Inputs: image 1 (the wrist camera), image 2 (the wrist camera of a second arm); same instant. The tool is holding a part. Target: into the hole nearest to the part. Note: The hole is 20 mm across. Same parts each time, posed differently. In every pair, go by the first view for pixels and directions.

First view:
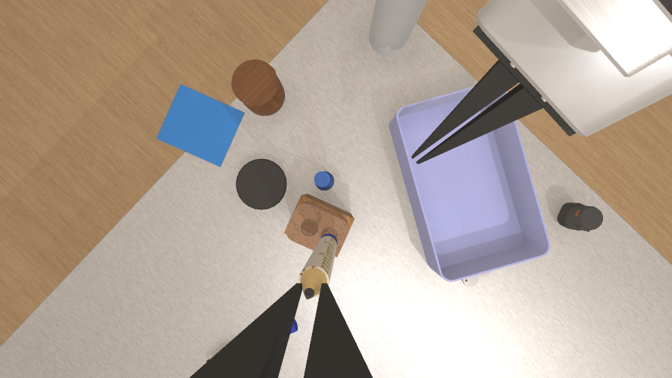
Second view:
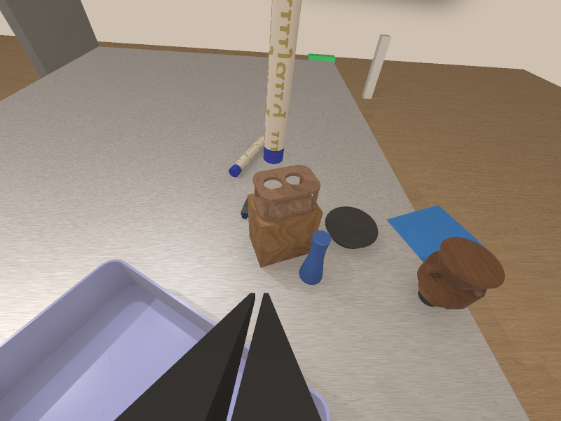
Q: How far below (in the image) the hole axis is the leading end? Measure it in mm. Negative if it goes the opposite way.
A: 1.7

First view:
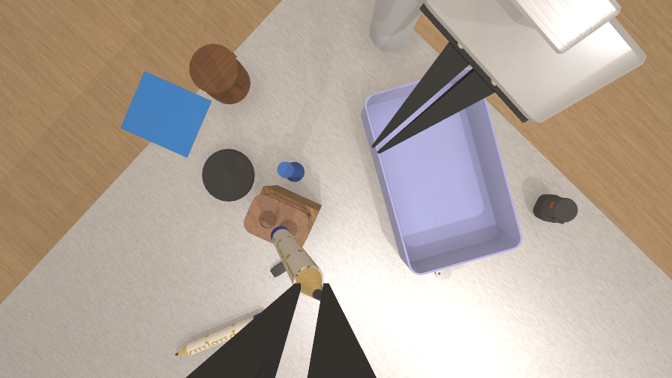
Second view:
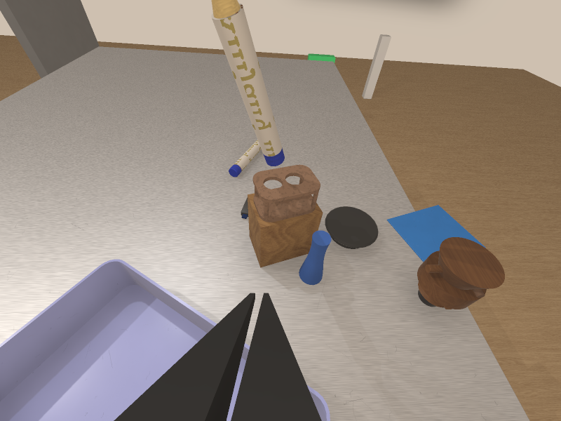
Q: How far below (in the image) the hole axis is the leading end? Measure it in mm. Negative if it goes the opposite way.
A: 2.2
